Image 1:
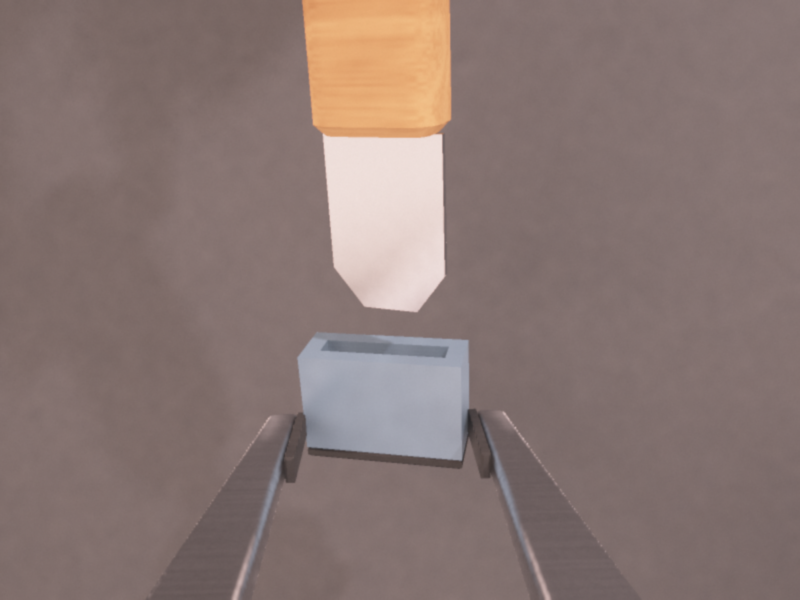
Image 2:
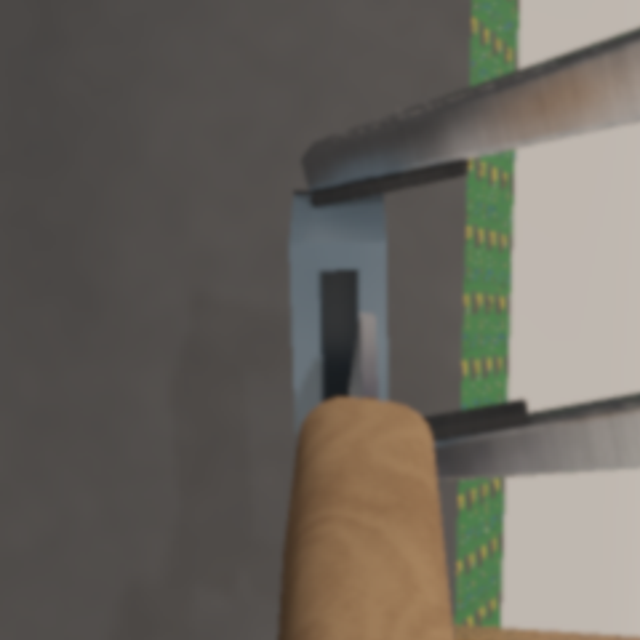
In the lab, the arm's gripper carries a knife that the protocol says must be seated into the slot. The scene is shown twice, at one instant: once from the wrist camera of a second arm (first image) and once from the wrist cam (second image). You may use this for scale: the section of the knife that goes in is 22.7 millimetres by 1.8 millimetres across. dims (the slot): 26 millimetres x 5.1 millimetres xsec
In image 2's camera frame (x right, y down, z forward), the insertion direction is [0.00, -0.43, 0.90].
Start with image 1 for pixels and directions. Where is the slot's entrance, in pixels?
(384, 348)

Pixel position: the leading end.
(391, 308)

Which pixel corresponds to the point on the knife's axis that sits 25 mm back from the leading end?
(384, 182)

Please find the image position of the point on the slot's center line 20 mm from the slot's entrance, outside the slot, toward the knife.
(379, 256)

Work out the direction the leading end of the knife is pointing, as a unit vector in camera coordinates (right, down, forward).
[0.04, 0.92, 0.38]

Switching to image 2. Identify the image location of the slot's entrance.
(340, 365)

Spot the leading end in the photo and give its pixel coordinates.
(355, 376)

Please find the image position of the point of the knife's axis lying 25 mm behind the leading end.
(356, 459)

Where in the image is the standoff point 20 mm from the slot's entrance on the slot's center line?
(340, 426)

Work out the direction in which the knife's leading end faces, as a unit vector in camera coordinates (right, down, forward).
[0.00, -0.43, 0.90]

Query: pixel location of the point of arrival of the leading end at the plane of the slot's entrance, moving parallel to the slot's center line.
(354, 347)

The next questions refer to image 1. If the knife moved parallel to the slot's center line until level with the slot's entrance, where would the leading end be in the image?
(393, 353)

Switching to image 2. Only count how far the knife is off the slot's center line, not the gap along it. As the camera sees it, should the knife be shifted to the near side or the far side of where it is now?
the far side

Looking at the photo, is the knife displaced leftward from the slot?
No

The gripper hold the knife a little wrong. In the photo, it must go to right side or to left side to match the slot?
Left side

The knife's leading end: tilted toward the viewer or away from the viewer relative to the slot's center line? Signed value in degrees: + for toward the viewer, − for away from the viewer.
0

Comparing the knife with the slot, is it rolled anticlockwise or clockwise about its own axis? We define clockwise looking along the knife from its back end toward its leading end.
clockwise

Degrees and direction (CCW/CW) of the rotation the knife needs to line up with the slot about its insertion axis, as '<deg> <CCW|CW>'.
8 CCW
